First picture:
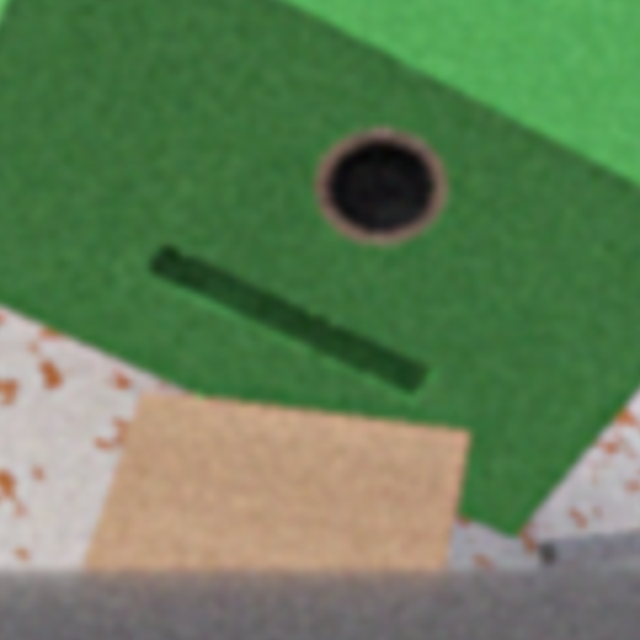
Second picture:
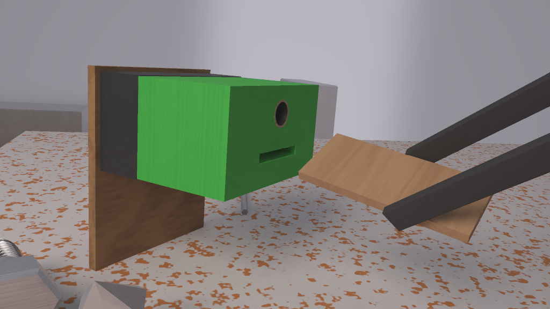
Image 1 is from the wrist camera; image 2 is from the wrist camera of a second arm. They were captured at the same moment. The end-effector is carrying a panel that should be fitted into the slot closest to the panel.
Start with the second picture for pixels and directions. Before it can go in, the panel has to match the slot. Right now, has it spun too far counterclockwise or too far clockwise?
counterclockwise

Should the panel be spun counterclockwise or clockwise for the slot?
Clockwise

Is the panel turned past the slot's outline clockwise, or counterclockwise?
counterclockwise

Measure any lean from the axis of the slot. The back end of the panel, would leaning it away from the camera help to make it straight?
Yes

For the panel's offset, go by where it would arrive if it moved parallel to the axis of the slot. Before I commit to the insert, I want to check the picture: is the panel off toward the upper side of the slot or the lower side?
It's off toward the upper side in the picture.

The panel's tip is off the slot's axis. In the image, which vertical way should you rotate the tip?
Down
